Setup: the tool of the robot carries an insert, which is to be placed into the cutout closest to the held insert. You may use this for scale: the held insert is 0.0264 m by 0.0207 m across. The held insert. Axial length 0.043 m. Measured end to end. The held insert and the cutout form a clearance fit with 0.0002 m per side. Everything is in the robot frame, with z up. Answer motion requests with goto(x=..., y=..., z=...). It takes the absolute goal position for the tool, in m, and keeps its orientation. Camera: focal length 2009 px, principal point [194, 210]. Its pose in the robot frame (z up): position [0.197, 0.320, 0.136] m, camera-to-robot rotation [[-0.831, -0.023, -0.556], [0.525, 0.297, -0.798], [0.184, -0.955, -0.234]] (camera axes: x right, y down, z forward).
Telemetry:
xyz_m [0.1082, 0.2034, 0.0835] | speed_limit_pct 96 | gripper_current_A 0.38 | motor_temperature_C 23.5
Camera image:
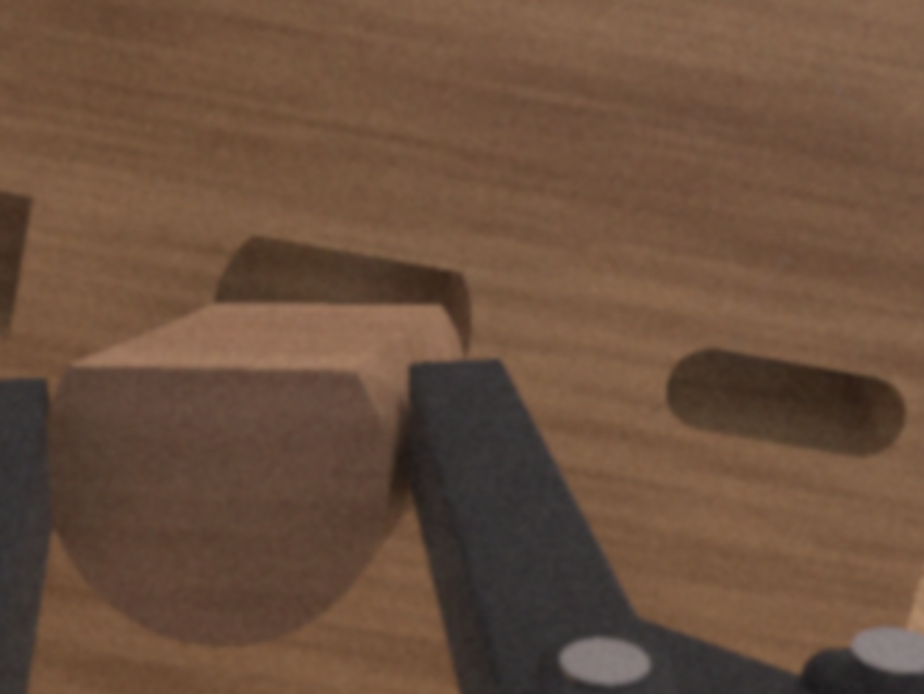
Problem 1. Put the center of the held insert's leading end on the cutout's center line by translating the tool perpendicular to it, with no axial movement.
goto(x=0.1060, y=0.2048, z=0.0845)
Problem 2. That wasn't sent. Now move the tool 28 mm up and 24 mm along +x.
goto(x=0.1322, y=0.2034, z=0.1115)
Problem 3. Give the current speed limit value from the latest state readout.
96%
